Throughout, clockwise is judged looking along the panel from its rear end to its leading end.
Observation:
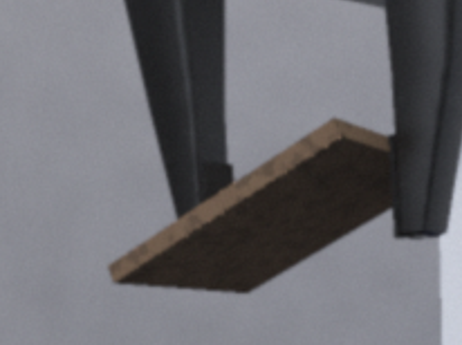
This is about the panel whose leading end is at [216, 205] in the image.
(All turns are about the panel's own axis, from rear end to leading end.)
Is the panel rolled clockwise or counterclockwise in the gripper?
clockwise
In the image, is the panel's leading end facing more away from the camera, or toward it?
toward
